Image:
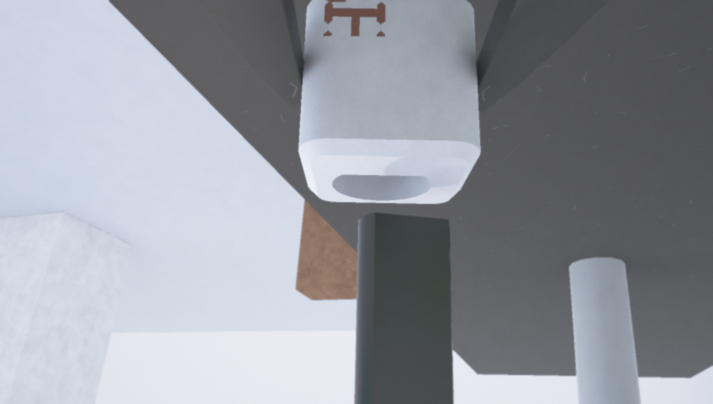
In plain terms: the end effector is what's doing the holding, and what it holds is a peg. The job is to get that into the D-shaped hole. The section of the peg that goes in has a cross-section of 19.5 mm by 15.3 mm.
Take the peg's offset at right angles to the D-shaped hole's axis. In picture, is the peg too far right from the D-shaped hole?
Yes
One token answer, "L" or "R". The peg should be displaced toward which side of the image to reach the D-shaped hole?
L
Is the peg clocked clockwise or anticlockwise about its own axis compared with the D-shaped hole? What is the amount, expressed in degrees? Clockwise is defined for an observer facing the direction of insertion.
14° clockwise
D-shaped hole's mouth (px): [381, 185]
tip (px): [403, 222]
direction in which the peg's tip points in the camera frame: [0.02, -0.96, 0.29]
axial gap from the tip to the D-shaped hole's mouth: 8.9 mm
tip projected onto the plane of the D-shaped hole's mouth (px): [403, 183]
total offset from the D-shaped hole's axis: 5.2 mm
